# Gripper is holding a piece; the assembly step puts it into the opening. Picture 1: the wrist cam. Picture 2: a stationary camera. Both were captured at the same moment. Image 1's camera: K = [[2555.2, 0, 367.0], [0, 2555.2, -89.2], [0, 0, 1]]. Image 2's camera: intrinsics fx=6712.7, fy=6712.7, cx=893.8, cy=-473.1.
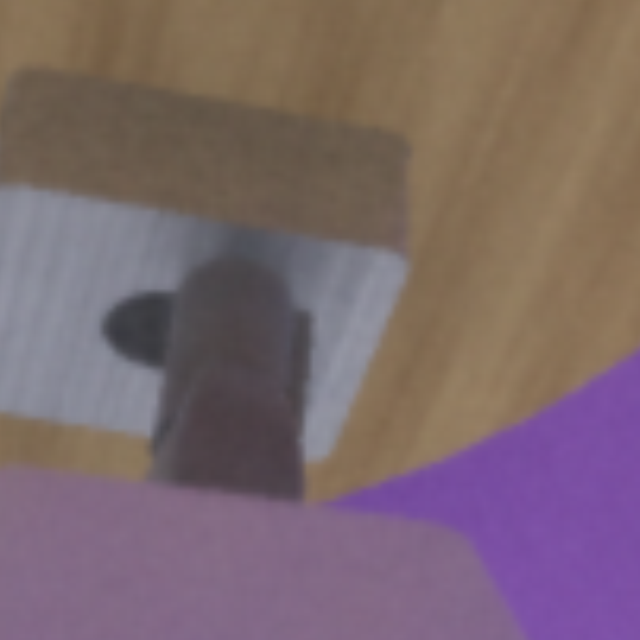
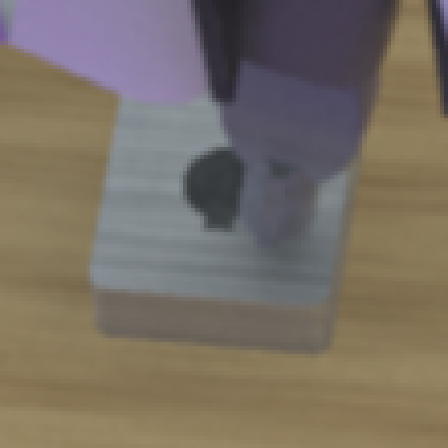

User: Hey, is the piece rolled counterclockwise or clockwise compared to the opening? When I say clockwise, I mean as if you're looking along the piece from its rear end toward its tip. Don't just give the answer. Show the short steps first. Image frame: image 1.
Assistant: Across its tip, its midline runs from (170, 276) to (301, 320)
Matched to the opening, that would run from (168, 283) to (304, 314)
So it's rolled about 8° clockwise
So: Clockwise

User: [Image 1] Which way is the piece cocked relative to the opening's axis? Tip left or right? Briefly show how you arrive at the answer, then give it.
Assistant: Tip at (236, 298)
10 mm back along its center line: (208, 490)
If it were straight, that would be at (219, 516)
The difference has a component of 13.6 px left
At about 27.15 px/mm, that's 13.6 / 27.15 = 0.5 mm
Its rear end leans asin(0.5 / 10) = 3° that way, so its tip points right
So: Right

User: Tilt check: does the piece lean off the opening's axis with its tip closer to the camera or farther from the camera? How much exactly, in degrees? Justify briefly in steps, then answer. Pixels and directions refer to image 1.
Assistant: If it were straight, the piece would be seen about 53° from end-on
It's seen about 45° from end-on
Its rear end leans 53 - 45 = 8° closer to the camera, so its tip points farther from the camera
So: 8° farther

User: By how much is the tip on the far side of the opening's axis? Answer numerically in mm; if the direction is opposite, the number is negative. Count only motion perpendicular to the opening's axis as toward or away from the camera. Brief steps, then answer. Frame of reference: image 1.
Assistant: Image 1: tip at (236, 298), opening at (168, 331)
Image 2: tip at (277, 212), opening at (225, 183)
Let g be the gap along the axis, d the offset away from image 1's camera, and s the offset to the right in image 1
s ≈ 2.6 mm
In image 1 it looks -1.5 mm out along the axis: 0.81 g + 0.59 d - 0.01 s = -1.5
In image 2 it looks 3.1 mm across the axis (right is positive): -1.0 d - 0.08 s = 3.1
Solving: g = 0.6 mm, d = -3.3 mm
So: -3.3

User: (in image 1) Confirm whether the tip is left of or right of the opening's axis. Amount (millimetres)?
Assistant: 2.6 mm right

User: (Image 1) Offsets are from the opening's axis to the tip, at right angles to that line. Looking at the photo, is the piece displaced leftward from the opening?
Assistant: No
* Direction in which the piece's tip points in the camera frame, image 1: [0.06, -0.58, 0.81]
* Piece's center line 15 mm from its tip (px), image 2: (303, 75)
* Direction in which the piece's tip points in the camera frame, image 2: [-0.18, 0.64, 0.75]
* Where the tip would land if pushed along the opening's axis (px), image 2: (277, 216)
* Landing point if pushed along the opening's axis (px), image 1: (237, 288)

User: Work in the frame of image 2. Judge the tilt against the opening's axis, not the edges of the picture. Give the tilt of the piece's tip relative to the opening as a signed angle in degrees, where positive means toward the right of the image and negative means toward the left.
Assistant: -9°

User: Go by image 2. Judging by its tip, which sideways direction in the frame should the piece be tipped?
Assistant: Right

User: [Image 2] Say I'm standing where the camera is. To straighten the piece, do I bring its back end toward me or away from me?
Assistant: Toward

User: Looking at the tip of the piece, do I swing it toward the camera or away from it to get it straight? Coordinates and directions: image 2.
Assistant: Away

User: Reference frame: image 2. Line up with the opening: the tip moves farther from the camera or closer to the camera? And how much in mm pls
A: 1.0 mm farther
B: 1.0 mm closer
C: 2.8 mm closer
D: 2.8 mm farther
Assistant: D
